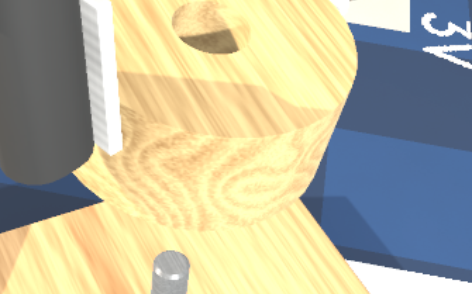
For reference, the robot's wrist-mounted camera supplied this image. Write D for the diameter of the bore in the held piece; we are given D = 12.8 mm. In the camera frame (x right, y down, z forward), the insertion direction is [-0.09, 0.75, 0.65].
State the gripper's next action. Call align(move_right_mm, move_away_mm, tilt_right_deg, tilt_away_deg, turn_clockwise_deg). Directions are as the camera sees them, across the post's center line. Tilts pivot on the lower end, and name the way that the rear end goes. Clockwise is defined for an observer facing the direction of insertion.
align(-0.2, -2.9, -6, 2, 0)

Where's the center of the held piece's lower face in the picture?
[186, 121]

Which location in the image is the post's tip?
[171, 262]

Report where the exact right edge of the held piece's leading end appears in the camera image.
[319, 145]

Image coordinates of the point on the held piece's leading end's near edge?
[175, 229]

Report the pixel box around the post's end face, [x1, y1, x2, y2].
[156, 250, 186, 275]

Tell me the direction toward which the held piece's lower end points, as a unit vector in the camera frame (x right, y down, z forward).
[-0.19, 0.71, 0.67]

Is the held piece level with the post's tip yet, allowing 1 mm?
no

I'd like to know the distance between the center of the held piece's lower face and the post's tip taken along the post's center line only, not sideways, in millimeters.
35.2 mm

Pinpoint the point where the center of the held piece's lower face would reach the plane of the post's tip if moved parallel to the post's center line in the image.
[174, 251]
